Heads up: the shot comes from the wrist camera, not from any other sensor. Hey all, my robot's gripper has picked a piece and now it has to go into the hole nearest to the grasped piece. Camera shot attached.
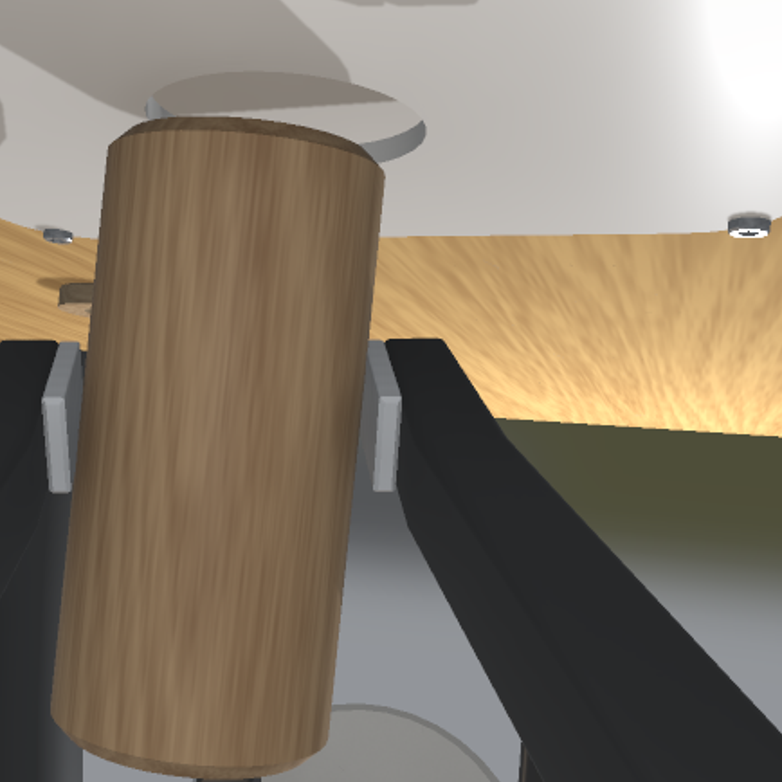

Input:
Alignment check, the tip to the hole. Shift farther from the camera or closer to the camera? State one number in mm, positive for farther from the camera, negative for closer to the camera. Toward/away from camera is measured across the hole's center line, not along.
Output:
3.4
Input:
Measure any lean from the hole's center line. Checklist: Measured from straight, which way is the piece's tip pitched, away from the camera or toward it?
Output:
The tip is pitched 5.1° toward the camera.
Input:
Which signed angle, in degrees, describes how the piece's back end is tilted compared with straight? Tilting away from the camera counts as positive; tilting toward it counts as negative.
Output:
+5.1°
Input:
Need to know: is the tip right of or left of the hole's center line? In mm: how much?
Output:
Left, 3.9 mm
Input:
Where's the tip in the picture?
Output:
(247, 148)
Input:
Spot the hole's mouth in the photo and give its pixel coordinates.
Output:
(284, 126)
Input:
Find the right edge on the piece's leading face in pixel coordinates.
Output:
(368, 159)
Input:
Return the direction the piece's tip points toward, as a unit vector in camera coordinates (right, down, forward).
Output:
[0.10, -0.99, 0.00]
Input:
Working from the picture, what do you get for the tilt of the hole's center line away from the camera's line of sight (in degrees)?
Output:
71.0°
